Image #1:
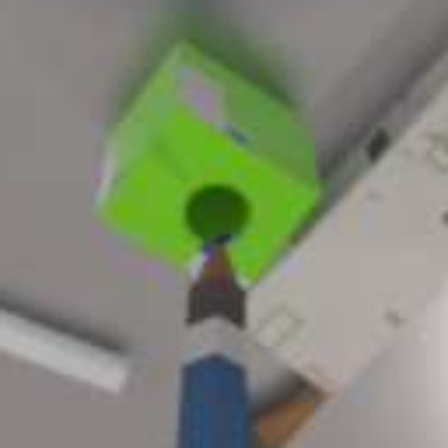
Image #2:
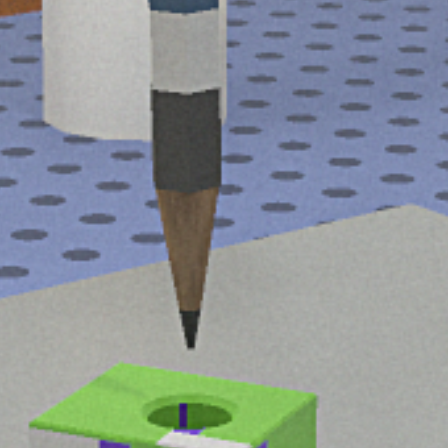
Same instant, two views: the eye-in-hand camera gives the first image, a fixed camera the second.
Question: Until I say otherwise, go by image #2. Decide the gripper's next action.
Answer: It's lined up and straight, so guide it straight in.
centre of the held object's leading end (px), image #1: (218, 238)
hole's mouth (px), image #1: (217, 216)
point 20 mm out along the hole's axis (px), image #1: (218, 261)
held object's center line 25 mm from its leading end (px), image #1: (216, 302)
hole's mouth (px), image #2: (189, 411)
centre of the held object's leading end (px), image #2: (190, 348)
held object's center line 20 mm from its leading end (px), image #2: (187, 215)
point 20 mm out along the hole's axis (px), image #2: (190, 279)
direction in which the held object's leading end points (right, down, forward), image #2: [-0.02, 0.95, 0.30]
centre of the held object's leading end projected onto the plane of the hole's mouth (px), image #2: (190, 411)
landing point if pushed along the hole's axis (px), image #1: (218, 216)

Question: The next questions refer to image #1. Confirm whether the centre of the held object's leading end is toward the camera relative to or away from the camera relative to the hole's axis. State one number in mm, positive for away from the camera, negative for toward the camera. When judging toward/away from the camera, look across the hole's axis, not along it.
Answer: 0.1
